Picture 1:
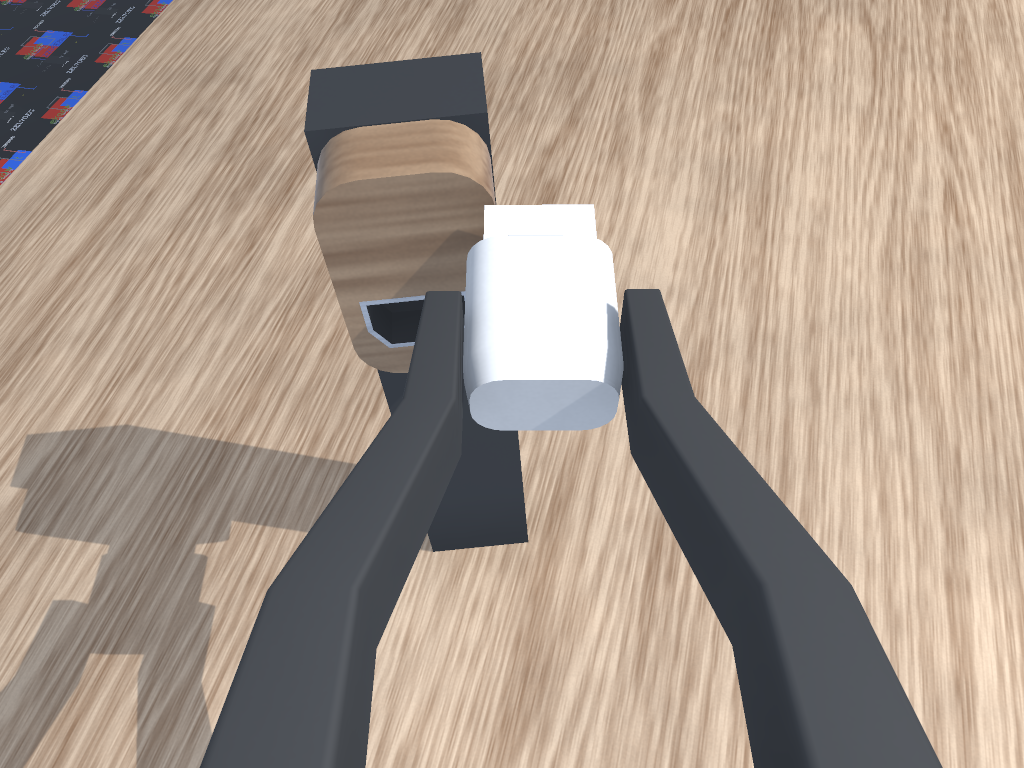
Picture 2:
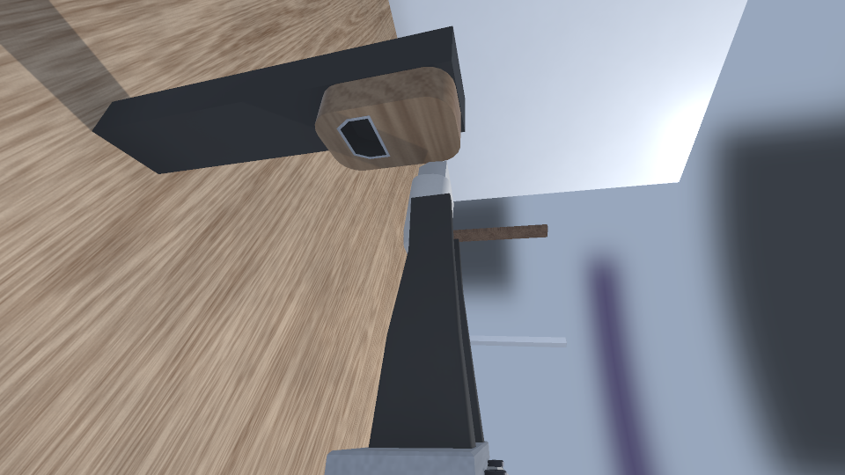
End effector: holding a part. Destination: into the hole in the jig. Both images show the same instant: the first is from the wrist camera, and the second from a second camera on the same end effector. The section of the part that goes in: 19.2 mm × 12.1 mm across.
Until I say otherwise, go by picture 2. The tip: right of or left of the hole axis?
right
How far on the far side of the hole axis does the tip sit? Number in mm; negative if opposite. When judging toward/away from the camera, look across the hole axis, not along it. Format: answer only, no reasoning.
+14.3
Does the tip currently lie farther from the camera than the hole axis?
yes
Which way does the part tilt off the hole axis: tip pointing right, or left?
right
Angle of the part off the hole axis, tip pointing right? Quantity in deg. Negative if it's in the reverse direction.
+3.6
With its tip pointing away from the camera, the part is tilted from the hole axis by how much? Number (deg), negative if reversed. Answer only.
+3.5
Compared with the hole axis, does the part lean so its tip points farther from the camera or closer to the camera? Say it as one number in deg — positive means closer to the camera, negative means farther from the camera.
-3.5
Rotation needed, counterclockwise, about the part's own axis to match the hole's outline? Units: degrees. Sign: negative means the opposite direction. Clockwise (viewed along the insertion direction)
+3.4
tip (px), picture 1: [538, 228]
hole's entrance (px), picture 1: [419, 321]
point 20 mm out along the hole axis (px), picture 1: [421, 399]
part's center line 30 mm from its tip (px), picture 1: [542, 361]
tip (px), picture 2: [435, 177]
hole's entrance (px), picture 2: [362, 140]
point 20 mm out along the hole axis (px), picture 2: [354, 182]
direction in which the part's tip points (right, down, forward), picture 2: [0.12, -0.86, 0.50]
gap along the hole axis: 2.0 mm
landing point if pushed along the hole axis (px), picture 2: [436, 173]
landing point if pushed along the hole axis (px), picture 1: [536, 221]
